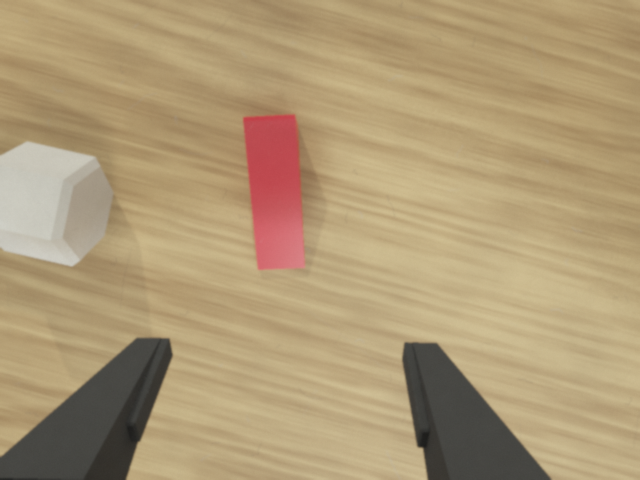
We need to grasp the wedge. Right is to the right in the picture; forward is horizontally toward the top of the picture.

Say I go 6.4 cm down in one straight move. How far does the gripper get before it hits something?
All the way
